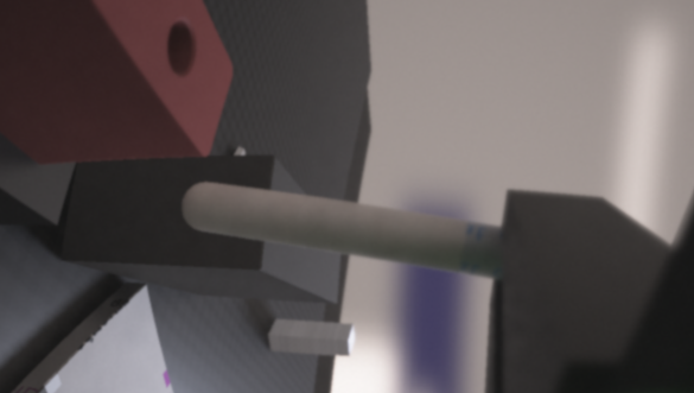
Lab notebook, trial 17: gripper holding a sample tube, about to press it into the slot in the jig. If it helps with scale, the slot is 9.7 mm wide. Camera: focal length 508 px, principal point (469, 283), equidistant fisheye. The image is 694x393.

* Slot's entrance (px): (182, 47)
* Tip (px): (185, 203)
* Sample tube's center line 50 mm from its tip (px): (465, 247)
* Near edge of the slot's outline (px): (168, 43)
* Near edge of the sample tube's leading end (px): (180, 205)
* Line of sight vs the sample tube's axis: 59°
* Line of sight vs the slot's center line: 61°
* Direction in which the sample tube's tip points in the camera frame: [-0.99, -0.16, -0.04]
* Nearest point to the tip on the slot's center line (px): (188, 46)
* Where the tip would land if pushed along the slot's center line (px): (179, 203)
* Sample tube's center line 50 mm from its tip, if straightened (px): (468, 213)
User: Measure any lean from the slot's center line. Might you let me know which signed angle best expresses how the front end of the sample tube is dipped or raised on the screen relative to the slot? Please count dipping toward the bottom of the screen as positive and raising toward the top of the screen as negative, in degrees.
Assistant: -6°
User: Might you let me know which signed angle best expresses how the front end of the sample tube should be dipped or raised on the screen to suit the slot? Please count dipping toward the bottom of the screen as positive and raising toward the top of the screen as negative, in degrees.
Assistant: +6°
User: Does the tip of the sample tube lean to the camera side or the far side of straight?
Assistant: It leans to the far side, by 4°.
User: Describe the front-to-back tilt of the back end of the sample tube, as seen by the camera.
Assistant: Leaning toward the camera
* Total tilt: 7°
